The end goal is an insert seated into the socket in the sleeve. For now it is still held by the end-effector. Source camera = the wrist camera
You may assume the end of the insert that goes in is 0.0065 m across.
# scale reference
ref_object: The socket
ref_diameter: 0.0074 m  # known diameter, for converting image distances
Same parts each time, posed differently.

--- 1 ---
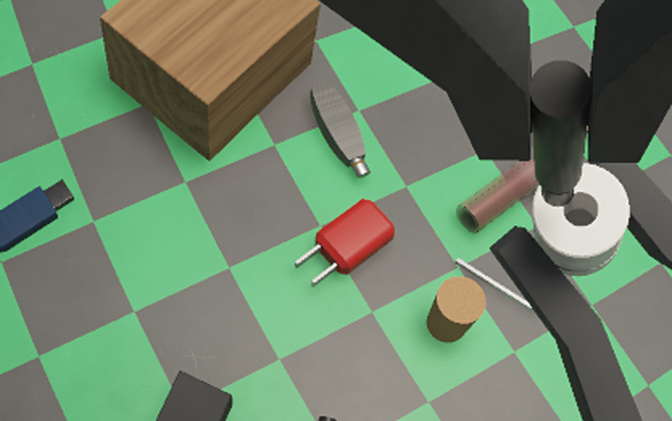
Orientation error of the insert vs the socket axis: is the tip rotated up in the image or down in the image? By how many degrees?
0 deg
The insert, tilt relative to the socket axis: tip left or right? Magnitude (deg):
0 deg
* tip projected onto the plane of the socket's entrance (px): (557, 204)
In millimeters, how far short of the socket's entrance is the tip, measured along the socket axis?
Can't tell exactly when looking along the axis: probably 0 to 16 mm. A side view would settle it.

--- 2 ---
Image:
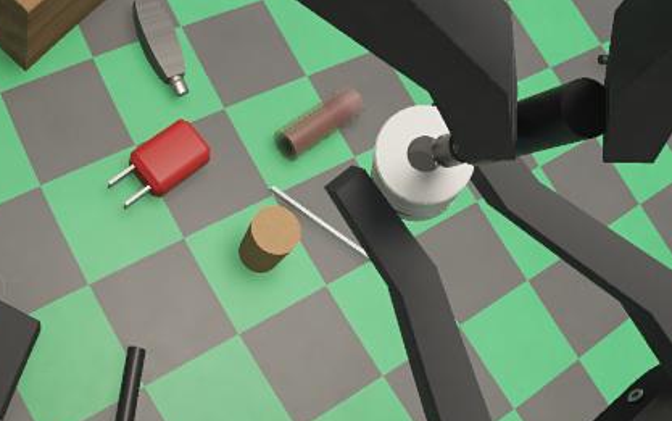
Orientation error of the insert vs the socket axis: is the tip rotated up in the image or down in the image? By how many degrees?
up, 5 deg
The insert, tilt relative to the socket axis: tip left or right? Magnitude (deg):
left, 16 deg
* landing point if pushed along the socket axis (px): (443, 157)
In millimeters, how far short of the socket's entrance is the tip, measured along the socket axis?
Can't tell exactly when looking along the axis: probably 0 to 11 mm. A side view would settle it.
